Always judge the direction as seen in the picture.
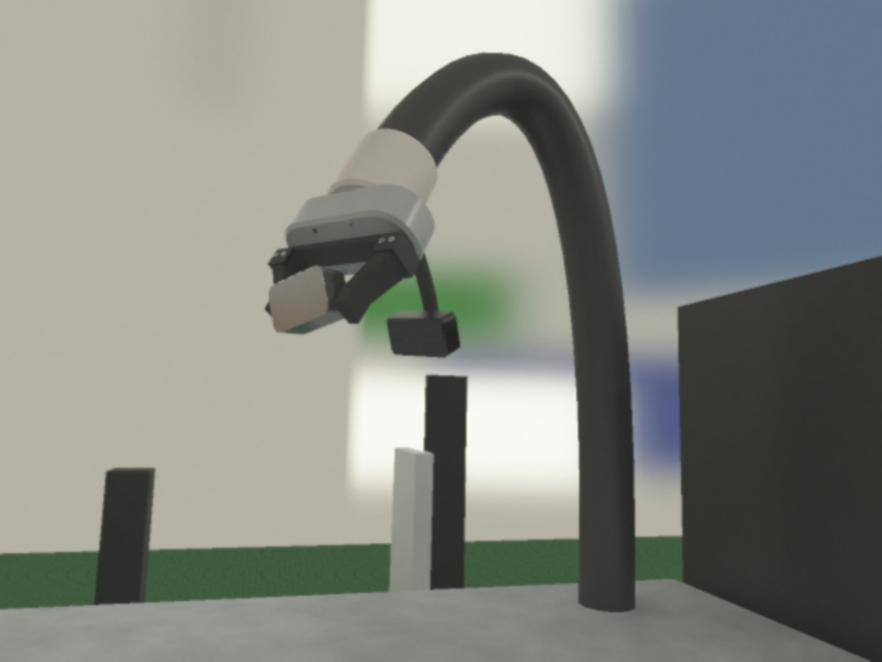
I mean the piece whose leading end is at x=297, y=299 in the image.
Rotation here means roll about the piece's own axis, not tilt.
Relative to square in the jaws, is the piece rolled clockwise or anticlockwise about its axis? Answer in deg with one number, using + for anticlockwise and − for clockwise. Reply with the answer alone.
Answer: +15

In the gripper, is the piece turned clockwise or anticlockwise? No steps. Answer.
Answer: anticlockwise
